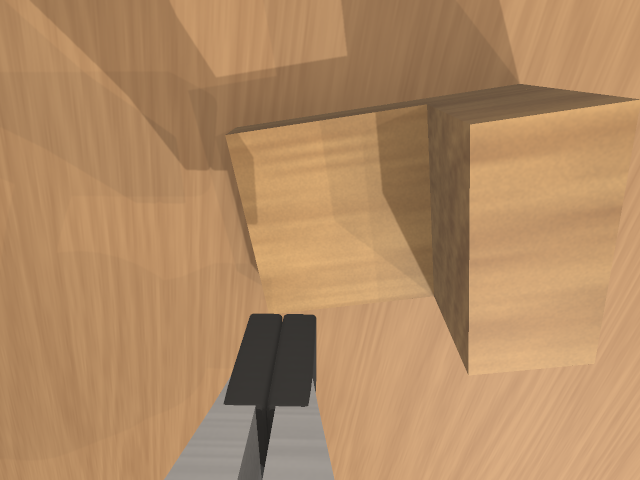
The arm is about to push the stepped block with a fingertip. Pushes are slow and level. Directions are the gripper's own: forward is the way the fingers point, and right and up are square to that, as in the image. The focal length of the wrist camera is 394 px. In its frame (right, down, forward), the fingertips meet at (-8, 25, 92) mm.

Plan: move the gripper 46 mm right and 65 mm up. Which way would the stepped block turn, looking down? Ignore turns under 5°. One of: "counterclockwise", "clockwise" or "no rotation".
clockwise

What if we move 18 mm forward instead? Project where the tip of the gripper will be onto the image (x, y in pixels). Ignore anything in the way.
(291, 303)

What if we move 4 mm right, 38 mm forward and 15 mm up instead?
(308, 226)
